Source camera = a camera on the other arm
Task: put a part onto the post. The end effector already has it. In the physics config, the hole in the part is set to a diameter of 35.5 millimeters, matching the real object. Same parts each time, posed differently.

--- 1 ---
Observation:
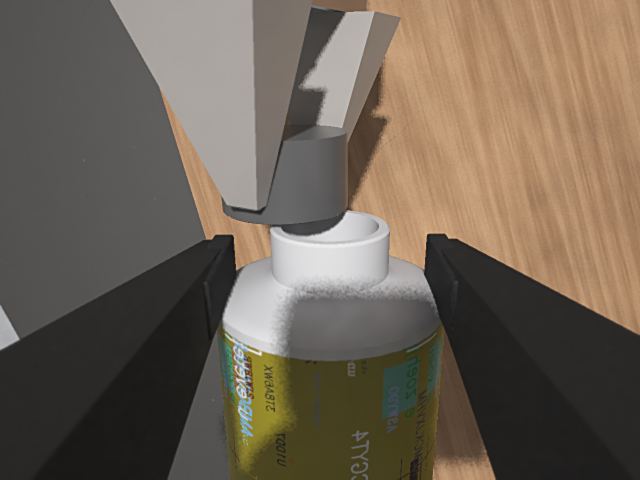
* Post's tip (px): (329,225)

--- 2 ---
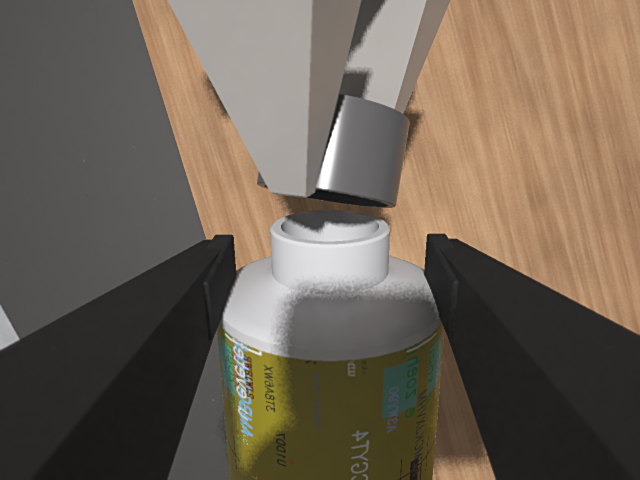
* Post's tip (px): (329,225)

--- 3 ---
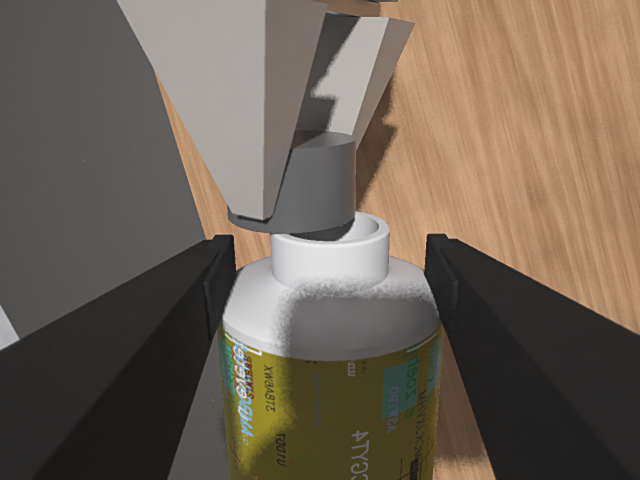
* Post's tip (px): (329,225)

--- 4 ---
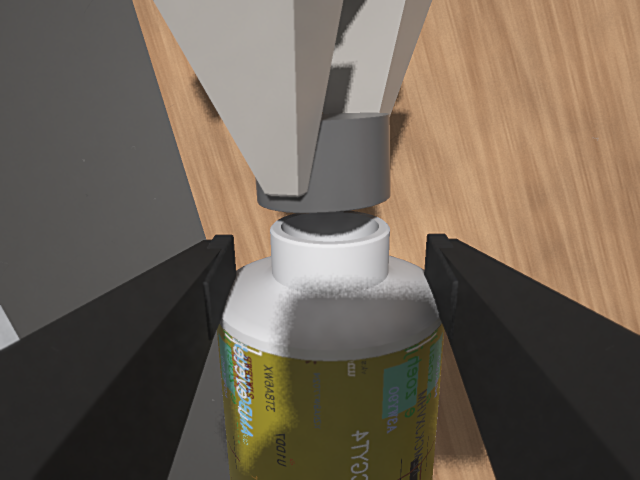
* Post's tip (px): (329,225)

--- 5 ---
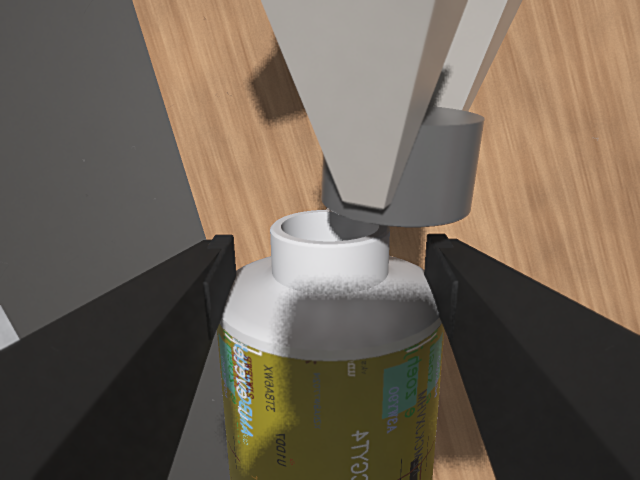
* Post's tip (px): (329,225)

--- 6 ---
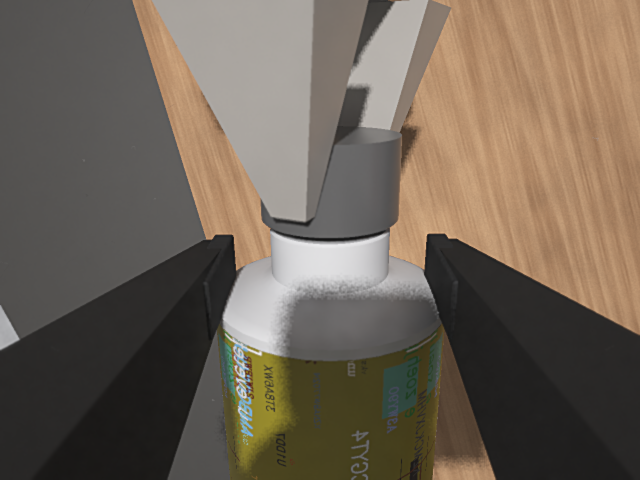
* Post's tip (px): (329,225)

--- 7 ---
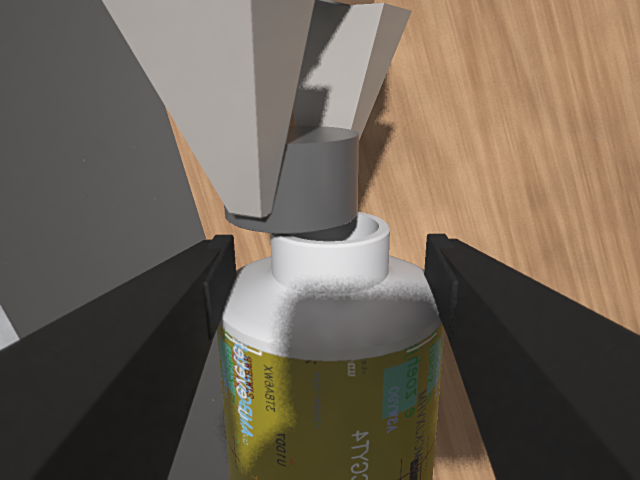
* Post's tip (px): (329,225)

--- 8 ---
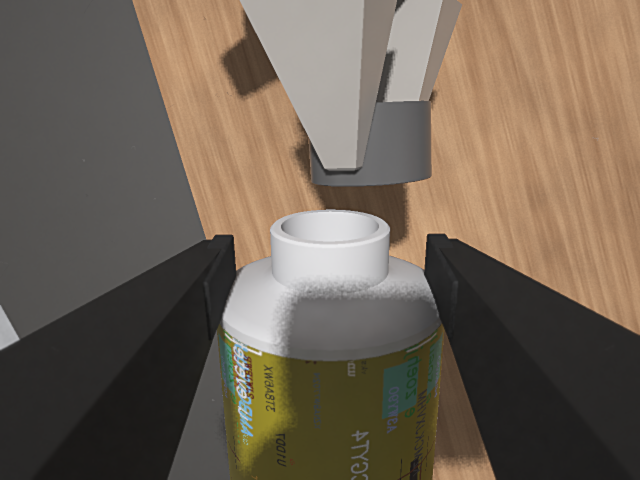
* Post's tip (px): (329,225)
